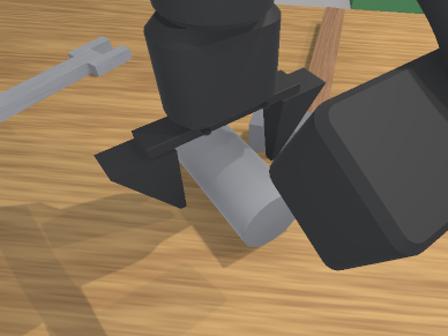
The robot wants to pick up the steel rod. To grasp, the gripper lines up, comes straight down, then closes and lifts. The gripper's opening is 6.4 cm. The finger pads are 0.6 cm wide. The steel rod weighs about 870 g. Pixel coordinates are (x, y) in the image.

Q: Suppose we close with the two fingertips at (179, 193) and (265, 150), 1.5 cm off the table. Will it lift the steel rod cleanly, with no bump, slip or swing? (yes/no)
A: yes
